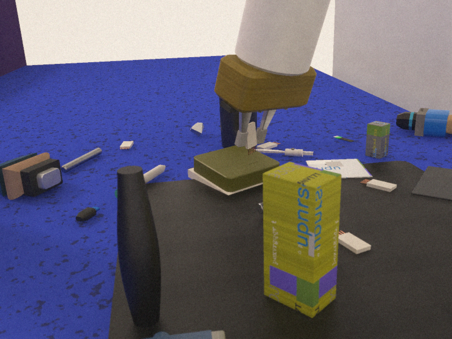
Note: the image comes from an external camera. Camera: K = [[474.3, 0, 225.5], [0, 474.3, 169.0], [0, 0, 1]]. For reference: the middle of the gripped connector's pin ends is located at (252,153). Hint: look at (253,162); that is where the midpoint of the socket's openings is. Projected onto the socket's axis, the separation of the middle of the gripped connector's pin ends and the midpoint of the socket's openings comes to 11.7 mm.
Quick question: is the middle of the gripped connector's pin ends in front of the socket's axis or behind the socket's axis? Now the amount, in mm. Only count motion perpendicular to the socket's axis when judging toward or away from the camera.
Unclear from this view: somewhere between 10.0 mm in front and 2.0 mm behind. A closer look or another angle would help.
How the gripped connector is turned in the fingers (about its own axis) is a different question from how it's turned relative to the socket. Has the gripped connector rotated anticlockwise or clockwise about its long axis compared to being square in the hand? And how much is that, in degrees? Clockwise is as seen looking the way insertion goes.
Unclear from this view: probably between 21.0° clockwise and 23.0° anticlockwise. A closer look or another angle would help.
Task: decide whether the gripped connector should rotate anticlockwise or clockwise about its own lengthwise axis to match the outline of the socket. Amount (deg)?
Unclear from this view: somewhere between 25.0° clockwise and 20.0° anticlockwise. I'd look again from closer, or from another side.
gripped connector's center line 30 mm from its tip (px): (249,126)
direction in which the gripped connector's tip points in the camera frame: [0.11, 0.90, 0.43]
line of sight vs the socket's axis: 66.2°
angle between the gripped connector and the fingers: 19.2°
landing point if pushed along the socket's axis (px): (251,163)
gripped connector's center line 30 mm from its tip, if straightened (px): (253,126)
